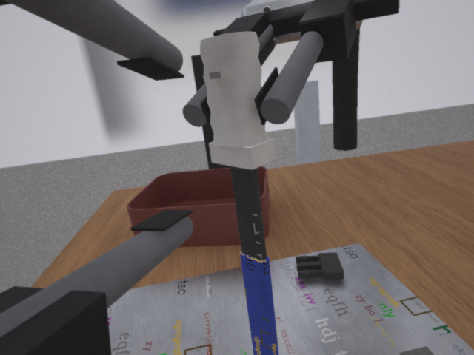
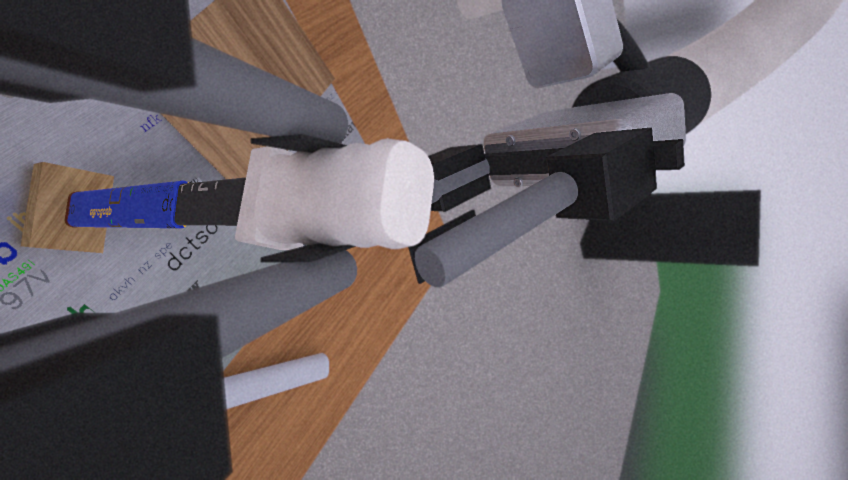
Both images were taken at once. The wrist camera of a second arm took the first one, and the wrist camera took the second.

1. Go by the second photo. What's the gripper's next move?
Twist the held part 4.1° anticlockwise, as seen from its tail end. Then slide it straight on.

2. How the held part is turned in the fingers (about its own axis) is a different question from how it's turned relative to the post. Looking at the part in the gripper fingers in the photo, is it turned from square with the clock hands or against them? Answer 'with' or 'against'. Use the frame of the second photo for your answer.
with

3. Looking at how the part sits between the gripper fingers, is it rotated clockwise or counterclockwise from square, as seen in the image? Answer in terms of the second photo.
Clockwise
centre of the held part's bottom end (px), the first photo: (242, 161)
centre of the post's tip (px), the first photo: (243, 167)
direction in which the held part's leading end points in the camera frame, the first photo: [0.12, 0.94, 0.31]
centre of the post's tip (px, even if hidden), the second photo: (260, 200)
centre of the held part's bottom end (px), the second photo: (266, 200)
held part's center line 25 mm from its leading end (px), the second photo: (324, 198)
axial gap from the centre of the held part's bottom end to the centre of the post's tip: 3 mm
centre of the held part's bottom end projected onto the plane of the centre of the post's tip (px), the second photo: (260, 200)
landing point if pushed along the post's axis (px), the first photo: (243, 167)
